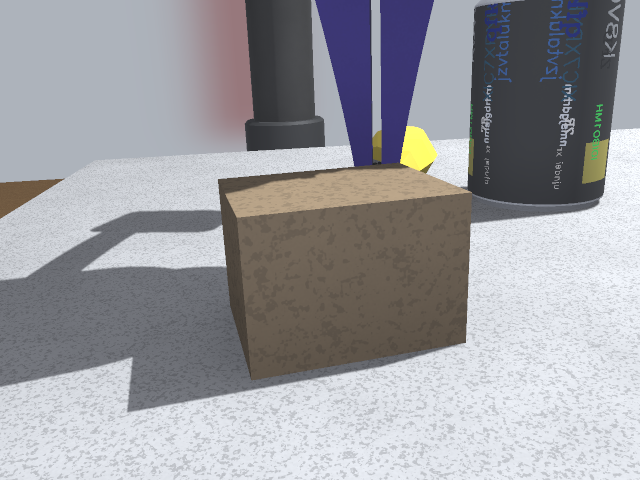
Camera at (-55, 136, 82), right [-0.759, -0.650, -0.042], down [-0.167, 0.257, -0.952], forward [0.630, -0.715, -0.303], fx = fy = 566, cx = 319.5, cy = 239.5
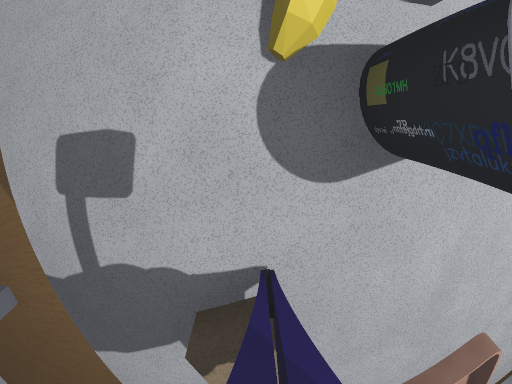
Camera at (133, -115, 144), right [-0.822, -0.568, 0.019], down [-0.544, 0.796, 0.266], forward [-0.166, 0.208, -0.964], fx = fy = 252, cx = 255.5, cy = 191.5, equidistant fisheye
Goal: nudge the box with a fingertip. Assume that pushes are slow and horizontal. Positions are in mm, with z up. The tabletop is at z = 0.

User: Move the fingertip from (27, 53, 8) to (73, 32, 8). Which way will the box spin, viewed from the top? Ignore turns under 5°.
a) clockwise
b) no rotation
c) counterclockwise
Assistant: a
